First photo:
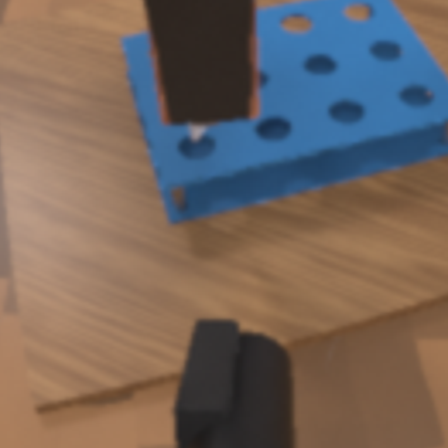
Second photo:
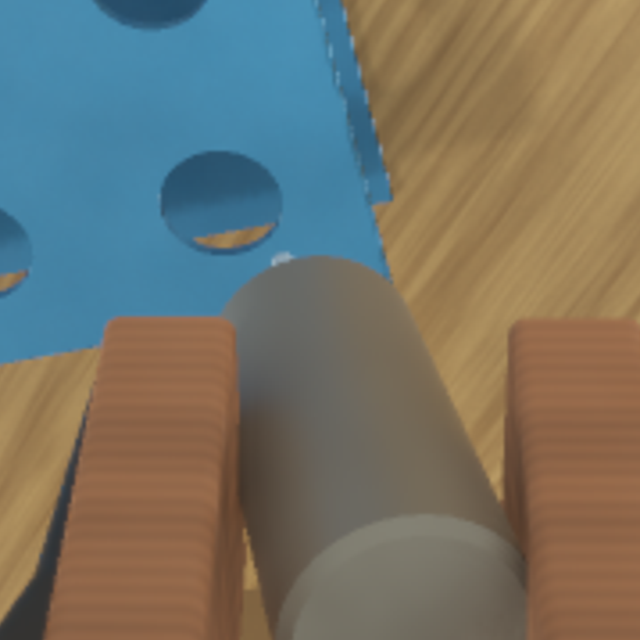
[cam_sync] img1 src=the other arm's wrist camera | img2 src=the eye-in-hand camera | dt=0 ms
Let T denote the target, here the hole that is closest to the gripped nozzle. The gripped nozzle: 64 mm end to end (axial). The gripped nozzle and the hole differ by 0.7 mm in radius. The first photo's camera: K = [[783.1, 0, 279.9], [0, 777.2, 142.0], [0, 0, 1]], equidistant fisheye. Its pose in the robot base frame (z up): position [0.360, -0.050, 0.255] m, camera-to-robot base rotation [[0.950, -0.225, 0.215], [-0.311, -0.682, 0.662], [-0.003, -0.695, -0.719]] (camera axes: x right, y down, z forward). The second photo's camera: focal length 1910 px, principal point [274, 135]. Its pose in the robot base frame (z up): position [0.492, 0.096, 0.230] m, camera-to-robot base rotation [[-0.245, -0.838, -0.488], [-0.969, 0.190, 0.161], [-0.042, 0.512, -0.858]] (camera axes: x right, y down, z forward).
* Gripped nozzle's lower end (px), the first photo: [195, 137]
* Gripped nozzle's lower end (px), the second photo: [283, 263]
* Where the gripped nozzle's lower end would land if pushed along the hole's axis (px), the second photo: [287, 202]
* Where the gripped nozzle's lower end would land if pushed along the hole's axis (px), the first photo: [197, 160]
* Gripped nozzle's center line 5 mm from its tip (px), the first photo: [196, 128]
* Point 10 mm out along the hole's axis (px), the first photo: [194, 125]
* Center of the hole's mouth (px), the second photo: [221, 204]
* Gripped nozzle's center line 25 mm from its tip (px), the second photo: [323, 380]
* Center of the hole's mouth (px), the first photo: [196, 145]
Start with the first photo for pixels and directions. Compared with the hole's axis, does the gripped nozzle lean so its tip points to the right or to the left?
Left
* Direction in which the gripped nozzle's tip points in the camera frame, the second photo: [-0.14, -0.34, 0.93]
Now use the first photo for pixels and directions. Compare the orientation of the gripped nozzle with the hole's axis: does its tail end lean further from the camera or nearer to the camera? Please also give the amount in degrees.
11 degrees nearer
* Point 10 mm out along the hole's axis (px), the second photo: [214, 258]
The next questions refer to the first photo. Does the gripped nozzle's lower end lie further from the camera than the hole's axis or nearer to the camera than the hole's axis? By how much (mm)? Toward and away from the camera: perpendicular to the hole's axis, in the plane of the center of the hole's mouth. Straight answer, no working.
6.9 mm nearer
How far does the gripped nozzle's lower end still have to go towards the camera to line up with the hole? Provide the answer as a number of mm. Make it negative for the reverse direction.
-6.9
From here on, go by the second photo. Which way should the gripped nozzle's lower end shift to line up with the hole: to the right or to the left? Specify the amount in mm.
6.9 mm left
